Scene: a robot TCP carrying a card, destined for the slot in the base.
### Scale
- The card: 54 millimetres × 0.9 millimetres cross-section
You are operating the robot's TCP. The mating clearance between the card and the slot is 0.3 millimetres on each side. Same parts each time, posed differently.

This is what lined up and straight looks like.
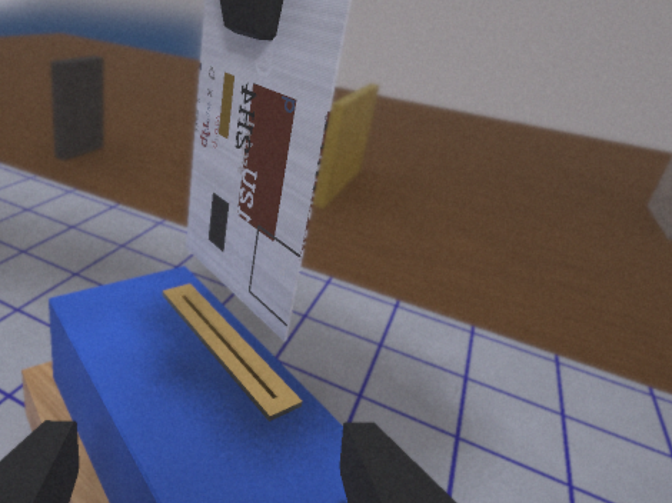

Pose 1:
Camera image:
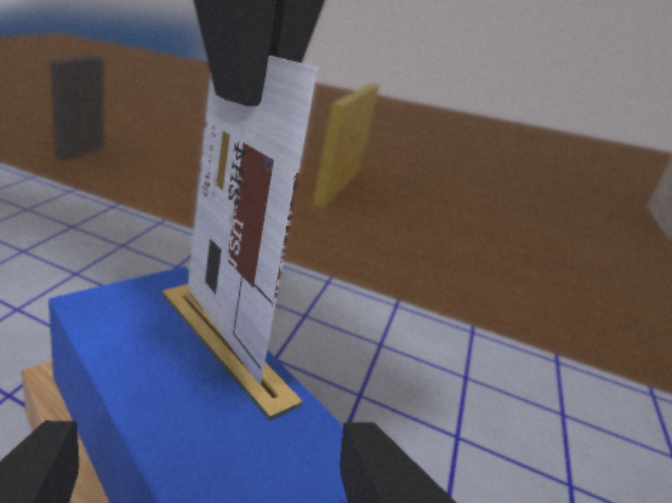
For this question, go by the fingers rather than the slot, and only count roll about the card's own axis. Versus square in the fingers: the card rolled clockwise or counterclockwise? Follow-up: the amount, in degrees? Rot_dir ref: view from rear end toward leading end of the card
Clockwise, 8°
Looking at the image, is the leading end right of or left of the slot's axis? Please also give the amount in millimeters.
Left, 1.7 mm
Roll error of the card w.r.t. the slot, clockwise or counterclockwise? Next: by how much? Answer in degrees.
Clockwise, 8°
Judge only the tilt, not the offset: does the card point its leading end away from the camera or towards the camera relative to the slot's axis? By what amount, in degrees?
Towards, 4°
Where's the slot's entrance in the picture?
(223, 339)
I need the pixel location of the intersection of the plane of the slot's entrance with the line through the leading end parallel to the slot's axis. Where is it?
(218, 334)

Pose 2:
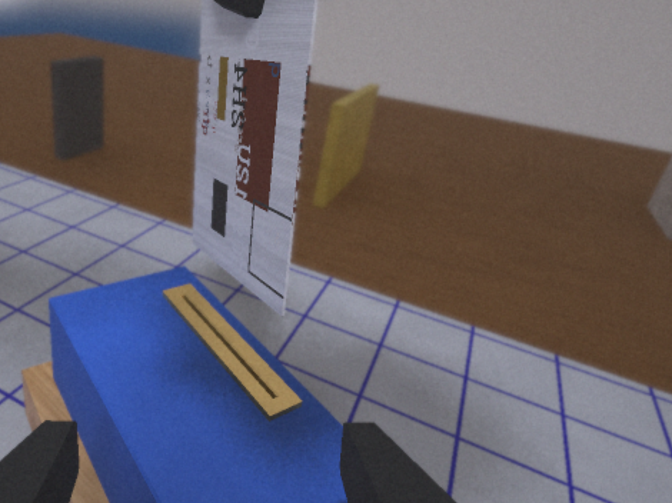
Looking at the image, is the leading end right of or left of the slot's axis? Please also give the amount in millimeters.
0.0 mm
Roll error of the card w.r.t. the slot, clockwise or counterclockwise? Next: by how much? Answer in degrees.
Clockwise, 5°
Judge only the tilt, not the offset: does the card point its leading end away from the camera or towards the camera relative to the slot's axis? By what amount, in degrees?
Towards, 7°
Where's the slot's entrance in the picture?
(223, 339)
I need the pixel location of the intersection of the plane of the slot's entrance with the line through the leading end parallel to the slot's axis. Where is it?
(223, 338)

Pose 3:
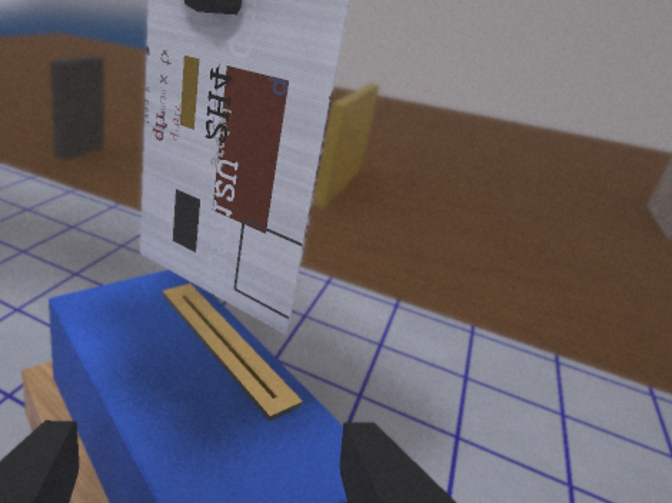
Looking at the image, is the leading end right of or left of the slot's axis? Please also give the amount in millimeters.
Left, 6.7 mm
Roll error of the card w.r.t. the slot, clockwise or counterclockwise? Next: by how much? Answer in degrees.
Counterclockwise, 18°
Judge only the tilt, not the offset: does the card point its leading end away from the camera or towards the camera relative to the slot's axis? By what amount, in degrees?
0°
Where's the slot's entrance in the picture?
(223, 339)
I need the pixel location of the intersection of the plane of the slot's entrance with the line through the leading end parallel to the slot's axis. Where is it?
(199, 356)

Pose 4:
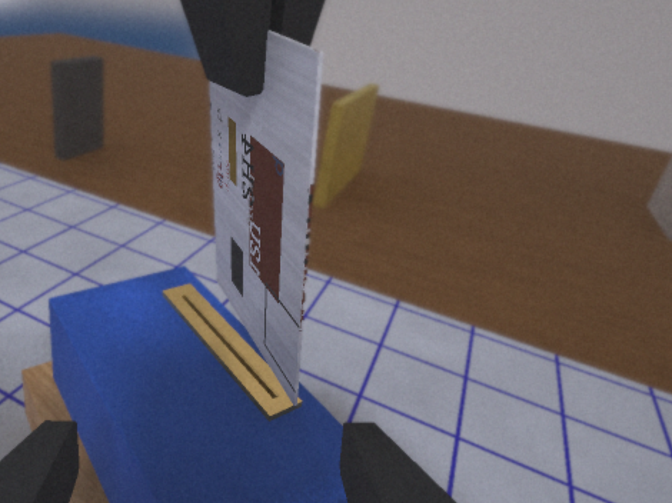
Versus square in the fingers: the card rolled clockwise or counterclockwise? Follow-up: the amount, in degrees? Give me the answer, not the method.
Clockwise, 11°
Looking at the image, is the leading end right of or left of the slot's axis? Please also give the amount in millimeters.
Right, 8.2 mm
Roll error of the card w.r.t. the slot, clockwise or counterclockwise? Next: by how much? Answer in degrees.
Clockwise, 11°
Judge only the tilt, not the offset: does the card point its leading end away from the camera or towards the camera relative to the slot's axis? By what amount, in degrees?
Away, 6°
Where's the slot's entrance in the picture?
(223, 339)
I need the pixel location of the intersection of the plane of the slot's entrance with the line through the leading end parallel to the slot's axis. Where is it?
(246, 365)

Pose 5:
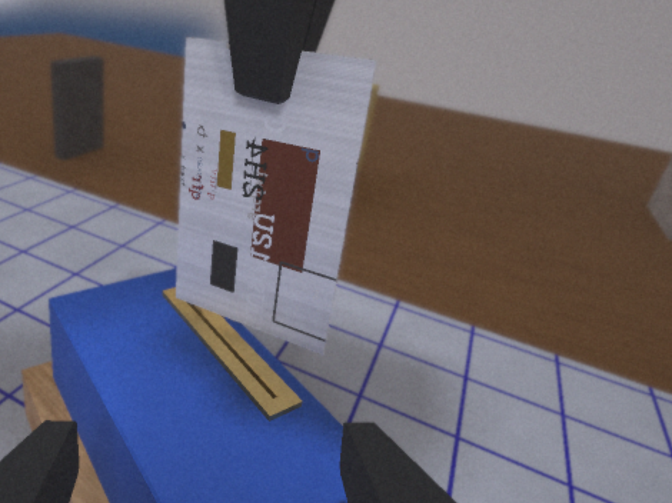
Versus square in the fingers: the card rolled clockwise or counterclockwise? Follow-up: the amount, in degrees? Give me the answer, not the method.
Counterclockwise, 1°
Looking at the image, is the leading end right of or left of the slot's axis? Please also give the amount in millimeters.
Right, 6.1 mm
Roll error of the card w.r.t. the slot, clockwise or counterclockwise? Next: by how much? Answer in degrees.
Counterclockwise, 27°
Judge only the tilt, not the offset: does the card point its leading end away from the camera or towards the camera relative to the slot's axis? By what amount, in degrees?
Towards, 2°
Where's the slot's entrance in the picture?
(223, 339)
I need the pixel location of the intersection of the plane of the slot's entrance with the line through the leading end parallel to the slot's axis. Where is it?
(243, 332)

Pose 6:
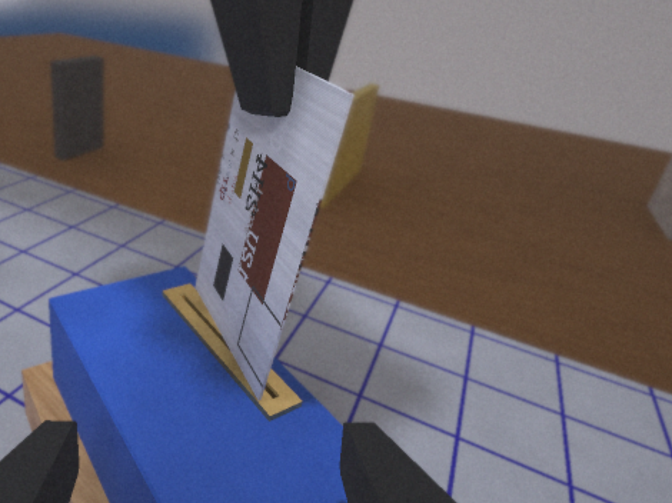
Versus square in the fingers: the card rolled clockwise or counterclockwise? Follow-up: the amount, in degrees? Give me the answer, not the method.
Clockwise, 11°
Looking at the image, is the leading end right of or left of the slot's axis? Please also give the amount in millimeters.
Left, 0.1 mm
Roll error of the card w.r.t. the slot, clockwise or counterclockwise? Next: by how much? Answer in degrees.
Clockwise, 11°
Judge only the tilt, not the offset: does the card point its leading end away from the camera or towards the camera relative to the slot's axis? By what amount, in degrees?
0°
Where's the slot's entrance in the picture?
(223, 339)
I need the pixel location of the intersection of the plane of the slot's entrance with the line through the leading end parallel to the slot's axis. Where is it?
(223, 339)

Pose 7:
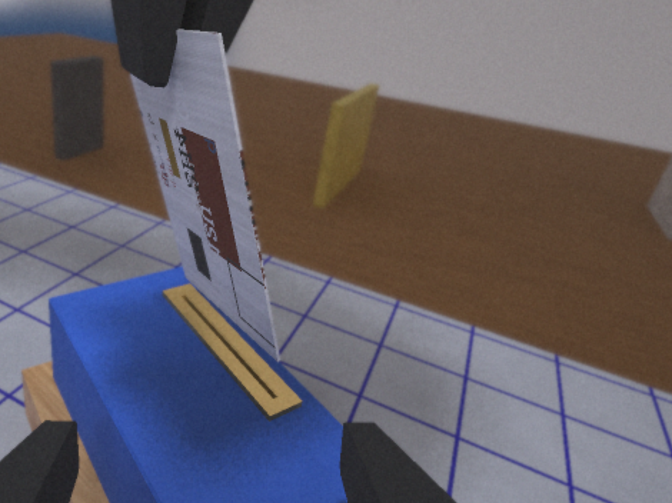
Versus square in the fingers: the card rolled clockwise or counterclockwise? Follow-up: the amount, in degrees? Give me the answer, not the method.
Clockwise, 2°
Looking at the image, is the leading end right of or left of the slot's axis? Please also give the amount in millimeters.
0.0 mm
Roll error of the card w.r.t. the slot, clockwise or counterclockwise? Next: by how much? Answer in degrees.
Clockwise, 1°
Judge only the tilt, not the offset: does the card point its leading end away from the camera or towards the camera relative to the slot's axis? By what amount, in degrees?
Away, 5°
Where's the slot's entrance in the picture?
(223, 339)
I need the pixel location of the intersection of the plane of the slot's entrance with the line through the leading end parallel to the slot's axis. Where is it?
(223, 339)
